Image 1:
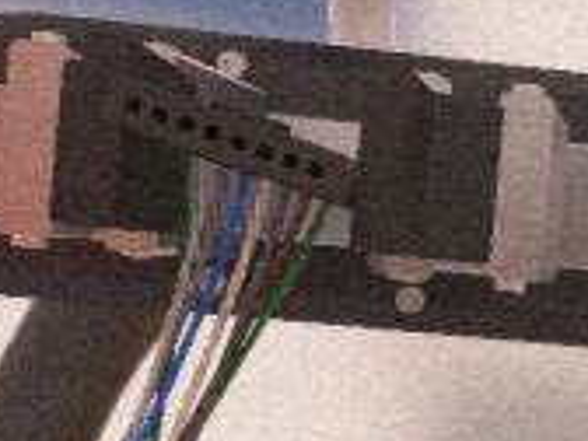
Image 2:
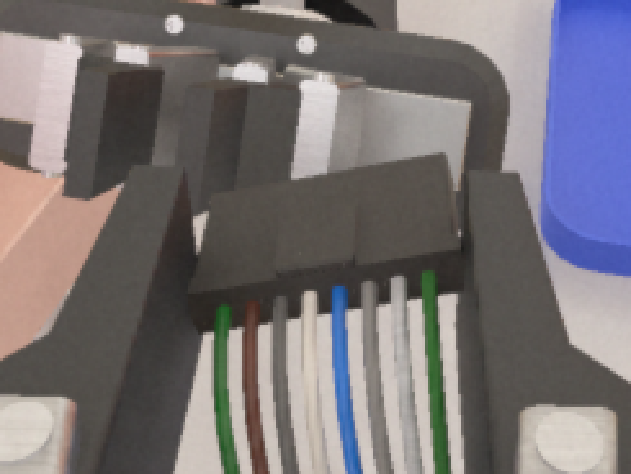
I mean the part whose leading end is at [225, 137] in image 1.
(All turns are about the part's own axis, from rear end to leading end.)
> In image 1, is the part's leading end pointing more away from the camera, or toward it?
Toward

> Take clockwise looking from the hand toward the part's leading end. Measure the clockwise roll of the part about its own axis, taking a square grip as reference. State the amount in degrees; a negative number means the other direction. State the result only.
-14.0
